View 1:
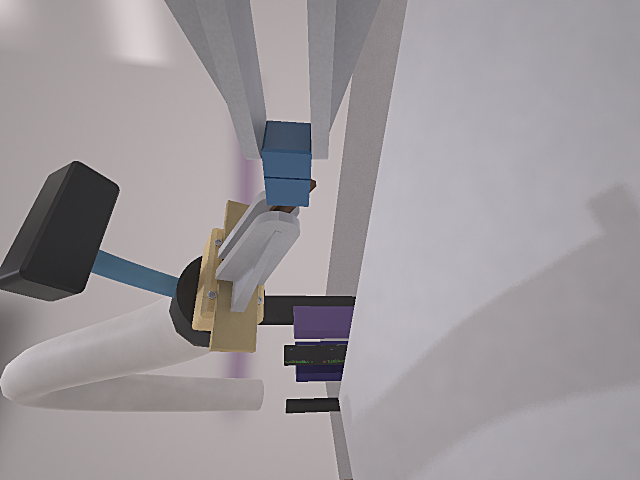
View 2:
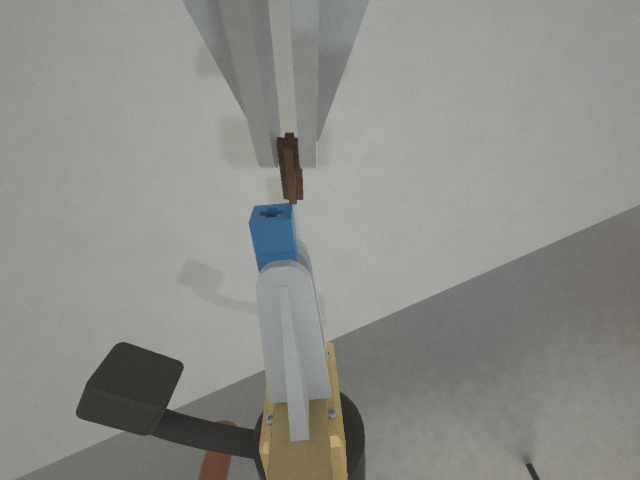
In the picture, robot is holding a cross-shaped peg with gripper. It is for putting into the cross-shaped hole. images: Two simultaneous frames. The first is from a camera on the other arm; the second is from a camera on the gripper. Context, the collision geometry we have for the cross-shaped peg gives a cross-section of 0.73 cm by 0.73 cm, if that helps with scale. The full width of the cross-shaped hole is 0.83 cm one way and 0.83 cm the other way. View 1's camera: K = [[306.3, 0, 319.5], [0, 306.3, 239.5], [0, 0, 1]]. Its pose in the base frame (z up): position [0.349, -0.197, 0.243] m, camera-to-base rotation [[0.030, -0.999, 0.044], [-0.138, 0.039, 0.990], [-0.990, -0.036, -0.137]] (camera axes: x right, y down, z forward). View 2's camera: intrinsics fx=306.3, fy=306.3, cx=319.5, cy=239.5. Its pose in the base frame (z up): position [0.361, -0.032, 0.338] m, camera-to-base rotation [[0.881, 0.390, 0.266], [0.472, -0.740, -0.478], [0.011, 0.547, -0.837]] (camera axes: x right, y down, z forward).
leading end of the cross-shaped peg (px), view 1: (308, 180)
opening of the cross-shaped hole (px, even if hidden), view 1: (289, 190)
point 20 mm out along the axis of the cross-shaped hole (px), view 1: (289, 224)
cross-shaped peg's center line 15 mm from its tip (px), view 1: (289, 200)
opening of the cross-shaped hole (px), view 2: (271, 212)
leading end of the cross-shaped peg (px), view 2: (293, 197)
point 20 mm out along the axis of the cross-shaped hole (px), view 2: (262, 156)
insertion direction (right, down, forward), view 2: [0.07, 0.87, 0.50]
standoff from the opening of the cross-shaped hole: 2.1 mm
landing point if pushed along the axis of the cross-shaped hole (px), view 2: (294, 202)
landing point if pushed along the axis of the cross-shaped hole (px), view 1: (308, 176)
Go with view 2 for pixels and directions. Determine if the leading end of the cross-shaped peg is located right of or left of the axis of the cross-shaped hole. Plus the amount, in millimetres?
8.8 mm right
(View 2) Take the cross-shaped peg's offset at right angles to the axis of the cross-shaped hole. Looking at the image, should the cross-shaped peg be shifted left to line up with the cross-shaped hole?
Yes
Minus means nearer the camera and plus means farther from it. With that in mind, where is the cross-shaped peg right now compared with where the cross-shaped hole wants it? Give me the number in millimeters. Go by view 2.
+6.2 mm
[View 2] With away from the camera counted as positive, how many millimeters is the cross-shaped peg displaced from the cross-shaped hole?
6.2 mm
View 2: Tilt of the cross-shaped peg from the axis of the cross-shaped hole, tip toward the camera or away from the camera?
away
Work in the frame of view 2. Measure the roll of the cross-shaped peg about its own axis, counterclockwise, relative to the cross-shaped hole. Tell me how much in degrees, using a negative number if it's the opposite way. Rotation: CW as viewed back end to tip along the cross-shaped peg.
-4
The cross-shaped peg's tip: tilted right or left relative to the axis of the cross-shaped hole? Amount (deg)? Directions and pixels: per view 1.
30 deg right
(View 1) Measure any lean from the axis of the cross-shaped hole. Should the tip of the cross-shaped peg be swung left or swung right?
It should be swung left.
